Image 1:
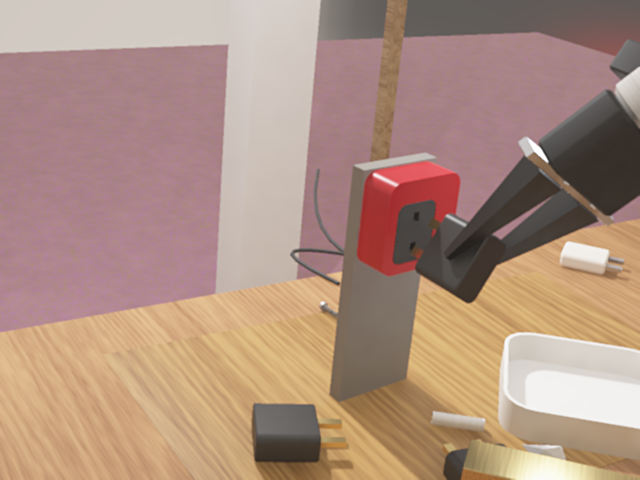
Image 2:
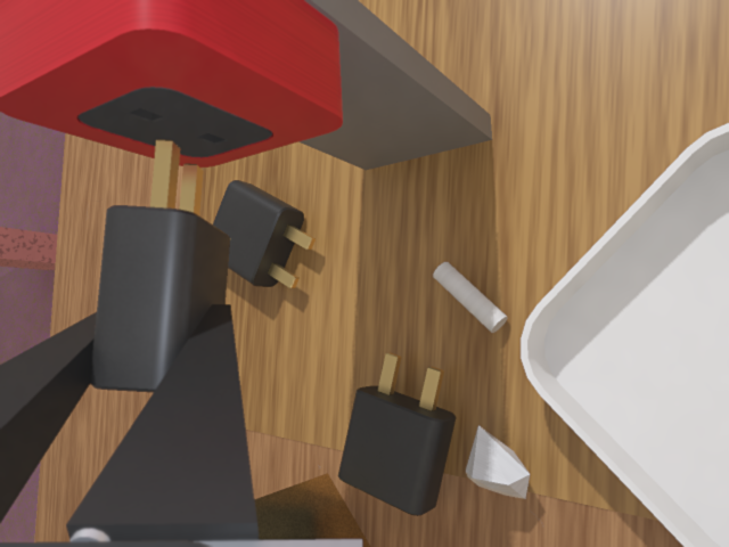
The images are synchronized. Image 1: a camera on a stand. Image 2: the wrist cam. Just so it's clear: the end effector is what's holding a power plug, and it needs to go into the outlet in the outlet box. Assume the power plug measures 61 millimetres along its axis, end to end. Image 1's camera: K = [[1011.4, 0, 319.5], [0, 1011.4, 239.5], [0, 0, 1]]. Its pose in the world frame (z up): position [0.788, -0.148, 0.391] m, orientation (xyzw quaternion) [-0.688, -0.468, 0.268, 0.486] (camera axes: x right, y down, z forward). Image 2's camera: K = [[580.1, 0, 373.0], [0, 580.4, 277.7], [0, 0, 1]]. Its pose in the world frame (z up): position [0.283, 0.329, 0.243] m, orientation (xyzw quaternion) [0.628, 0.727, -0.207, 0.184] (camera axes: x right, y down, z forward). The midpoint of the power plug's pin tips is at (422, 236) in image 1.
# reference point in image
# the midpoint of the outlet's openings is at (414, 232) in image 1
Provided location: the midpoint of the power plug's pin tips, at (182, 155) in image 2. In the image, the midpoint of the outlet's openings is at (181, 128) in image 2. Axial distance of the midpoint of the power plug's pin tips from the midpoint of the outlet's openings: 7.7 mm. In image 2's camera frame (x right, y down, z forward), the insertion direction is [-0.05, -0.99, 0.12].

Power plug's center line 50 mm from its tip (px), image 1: (470, 263)
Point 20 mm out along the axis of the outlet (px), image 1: (435, 242)
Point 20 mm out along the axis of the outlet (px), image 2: (182, 199)
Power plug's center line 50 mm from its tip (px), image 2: (166, 340)
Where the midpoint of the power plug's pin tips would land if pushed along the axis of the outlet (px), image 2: (181, 128)
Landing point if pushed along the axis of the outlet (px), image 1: (414, 232)

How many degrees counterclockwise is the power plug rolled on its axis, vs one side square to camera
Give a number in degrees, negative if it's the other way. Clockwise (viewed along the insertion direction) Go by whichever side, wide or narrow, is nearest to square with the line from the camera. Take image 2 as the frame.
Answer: 18

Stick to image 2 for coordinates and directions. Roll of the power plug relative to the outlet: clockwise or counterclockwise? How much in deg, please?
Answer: Clockwise, 33°

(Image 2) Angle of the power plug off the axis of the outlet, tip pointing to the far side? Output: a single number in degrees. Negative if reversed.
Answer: -4

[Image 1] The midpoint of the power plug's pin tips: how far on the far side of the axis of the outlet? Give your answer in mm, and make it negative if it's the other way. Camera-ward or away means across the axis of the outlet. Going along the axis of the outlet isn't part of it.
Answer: 0
